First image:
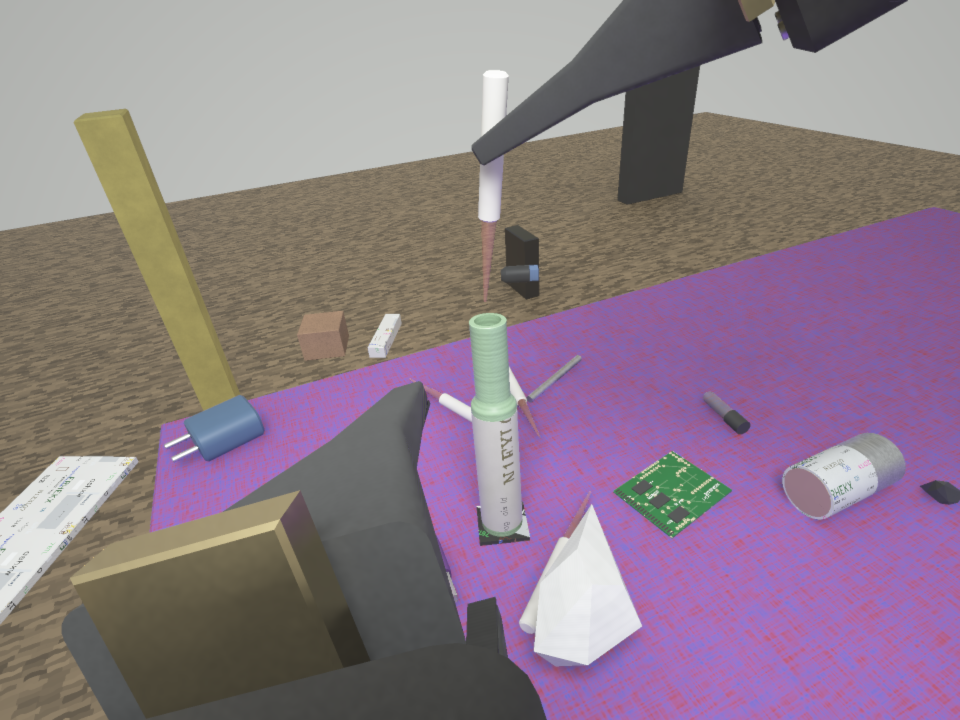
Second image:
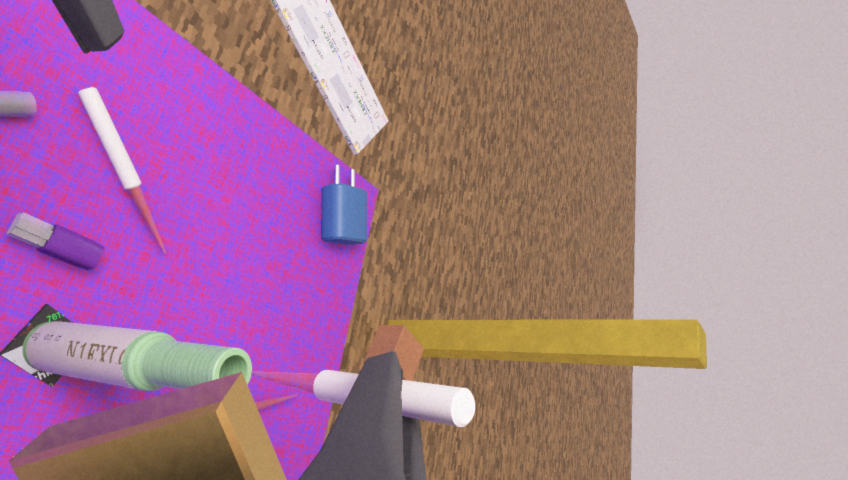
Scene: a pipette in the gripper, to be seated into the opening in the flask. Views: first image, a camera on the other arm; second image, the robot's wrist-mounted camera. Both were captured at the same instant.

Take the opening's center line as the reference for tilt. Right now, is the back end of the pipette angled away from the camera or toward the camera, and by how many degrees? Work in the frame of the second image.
Toward the camera, 12 degrees
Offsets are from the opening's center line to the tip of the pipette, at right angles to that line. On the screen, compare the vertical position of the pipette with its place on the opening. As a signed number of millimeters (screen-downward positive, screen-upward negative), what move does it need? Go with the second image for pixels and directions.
+0.9 mm
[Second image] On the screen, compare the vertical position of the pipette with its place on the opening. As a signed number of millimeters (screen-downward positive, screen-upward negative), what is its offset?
-0.9 mm
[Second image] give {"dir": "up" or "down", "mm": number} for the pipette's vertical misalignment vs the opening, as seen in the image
{"dir": "up", "mm": 0.9}
